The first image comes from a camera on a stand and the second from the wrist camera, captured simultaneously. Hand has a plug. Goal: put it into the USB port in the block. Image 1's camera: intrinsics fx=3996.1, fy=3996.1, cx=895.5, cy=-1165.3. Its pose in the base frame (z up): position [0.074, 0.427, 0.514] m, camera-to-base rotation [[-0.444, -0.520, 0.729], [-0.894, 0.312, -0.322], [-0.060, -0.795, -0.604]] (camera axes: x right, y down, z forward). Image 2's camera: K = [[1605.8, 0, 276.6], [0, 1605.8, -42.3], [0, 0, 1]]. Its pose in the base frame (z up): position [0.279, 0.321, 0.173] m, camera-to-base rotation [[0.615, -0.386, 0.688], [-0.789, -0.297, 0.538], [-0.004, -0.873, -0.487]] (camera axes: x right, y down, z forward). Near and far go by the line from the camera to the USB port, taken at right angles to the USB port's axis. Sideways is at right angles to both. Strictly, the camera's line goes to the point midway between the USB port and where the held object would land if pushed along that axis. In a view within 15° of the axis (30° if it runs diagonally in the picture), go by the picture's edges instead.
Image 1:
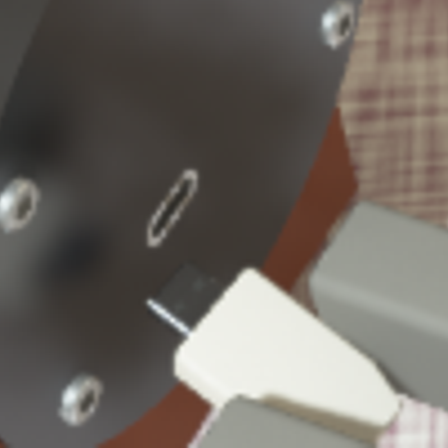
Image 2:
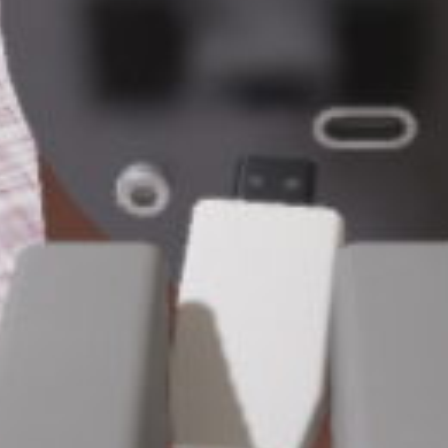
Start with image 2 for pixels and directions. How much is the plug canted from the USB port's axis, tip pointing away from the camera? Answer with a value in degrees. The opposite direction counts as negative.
-17
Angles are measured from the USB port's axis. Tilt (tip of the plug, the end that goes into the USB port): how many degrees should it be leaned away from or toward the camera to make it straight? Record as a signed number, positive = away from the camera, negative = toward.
17°
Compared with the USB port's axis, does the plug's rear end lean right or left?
left
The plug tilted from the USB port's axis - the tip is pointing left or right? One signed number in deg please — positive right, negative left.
+7
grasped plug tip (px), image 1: (167, 284)
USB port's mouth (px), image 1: (171, 207)
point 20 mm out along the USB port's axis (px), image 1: (304, 263)
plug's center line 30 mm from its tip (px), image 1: (355, 431)
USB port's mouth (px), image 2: (364, 128)
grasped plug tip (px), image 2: (277, 163)
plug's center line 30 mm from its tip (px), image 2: (239, 432)
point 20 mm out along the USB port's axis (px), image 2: (374, 250)
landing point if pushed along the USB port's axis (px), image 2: (277, 132)
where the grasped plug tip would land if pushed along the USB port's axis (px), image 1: (131, 269)
